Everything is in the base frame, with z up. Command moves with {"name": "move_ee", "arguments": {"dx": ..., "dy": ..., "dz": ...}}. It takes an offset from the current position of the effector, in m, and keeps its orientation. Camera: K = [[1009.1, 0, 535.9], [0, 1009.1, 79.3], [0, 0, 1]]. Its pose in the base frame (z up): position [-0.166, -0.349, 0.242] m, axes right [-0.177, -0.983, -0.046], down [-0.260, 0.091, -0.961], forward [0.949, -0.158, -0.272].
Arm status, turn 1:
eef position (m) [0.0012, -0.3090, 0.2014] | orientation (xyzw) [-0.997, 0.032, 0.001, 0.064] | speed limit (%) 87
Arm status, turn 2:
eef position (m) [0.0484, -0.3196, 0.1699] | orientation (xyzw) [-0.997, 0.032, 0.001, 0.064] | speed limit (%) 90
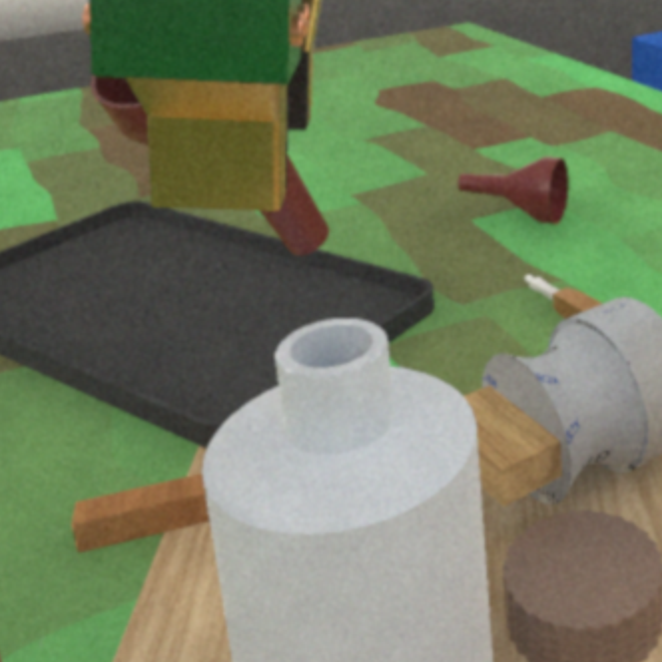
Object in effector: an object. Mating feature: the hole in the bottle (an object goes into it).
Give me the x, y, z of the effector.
[0.0484, -0.3196, 0.1699]

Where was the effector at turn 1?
[0.0012, -0.3090, 0.2014]
